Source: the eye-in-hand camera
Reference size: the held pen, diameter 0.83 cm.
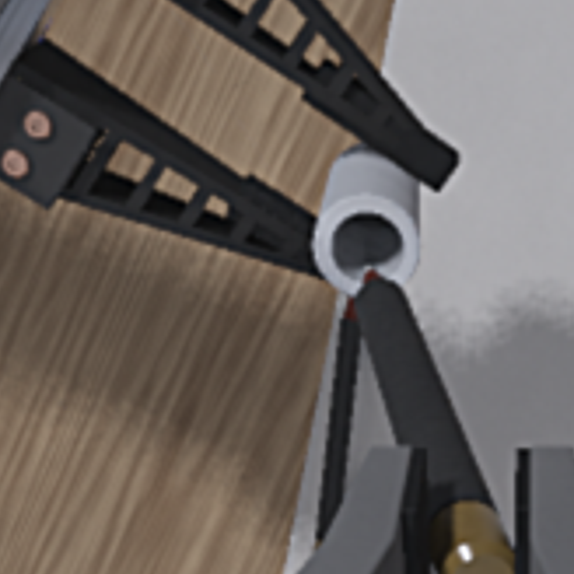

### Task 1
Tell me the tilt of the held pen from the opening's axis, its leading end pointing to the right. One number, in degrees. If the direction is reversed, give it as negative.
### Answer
-8

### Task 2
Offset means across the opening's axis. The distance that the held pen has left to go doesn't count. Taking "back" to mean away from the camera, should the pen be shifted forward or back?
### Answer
forward

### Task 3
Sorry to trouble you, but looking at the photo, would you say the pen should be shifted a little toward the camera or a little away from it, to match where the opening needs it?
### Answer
toward

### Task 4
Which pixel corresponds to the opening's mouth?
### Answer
(367, 247)

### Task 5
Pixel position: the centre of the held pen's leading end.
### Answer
(368, 268)

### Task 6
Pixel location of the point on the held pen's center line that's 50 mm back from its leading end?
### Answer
(406, 372)

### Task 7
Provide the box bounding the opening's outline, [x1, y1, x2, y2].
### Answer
[330, 211, 404, 283]

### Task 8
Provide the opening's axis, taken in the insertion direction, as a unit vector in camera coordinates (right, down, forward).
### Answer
[-0.10, -0.43, 0.90]

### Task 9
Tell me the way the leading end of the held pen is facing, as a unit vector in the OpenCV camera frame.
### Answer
[-0.23, -0.42, 0.88]

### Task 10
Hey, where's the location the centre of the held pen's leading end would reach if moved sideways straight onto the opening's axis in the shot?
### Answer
(367, 250)

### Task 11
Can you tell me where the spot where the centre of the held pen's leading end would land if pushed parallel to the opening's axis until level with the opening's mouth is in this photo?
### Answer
(368, 265)
